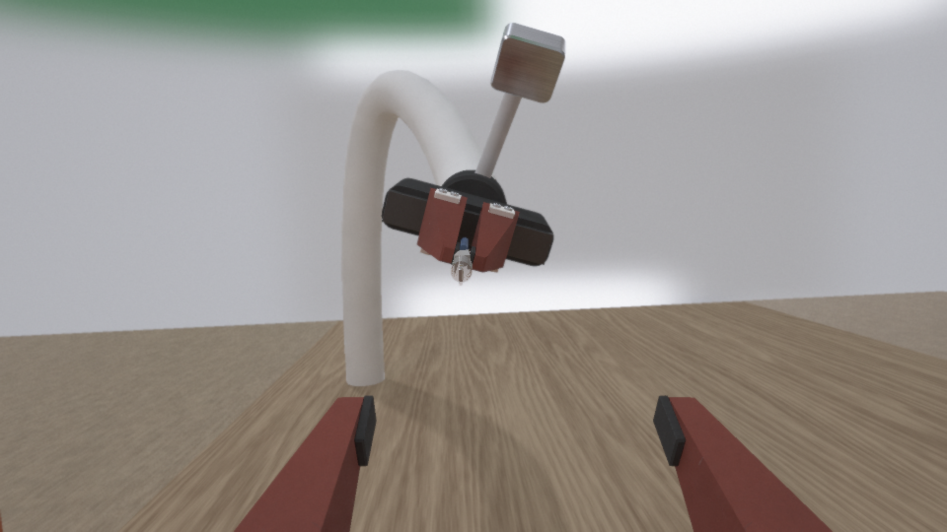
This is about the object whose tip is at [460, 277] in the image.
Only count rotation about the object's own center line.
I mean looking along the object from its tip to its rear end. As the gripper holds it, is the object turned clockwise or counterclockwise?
counterclockwise
